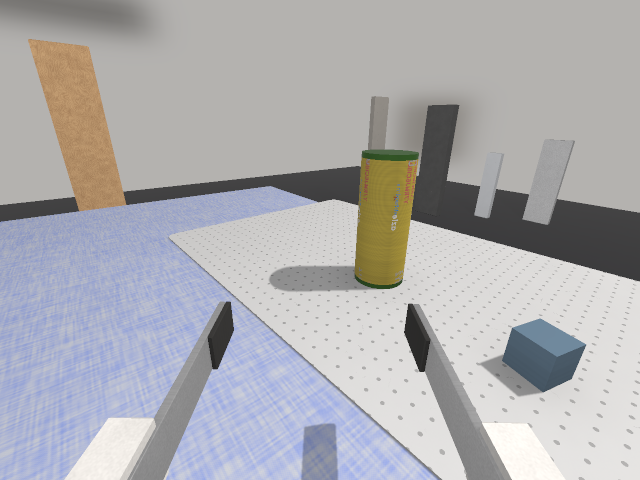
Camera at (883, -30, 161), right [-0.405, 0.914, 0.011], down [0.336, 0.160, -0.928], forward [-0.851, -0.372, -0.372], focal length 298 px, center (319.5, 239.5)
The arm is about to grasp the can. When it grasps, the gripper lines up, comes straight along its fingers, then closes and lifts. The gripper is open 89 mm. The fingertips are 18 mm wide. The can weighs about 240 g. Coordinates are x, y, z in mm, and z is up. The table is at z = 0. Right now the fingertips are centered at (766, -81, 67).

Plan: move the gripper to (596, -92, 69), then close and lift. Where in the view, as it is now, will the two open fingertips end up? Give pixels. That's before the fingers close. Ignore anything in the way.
(334, 218) and (422, 219)

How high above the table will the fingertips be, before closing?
69 mm

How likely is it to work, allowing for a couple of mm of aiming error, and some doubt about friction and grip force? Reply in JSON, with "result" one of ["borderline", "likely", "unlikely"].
{"result": "likely"}
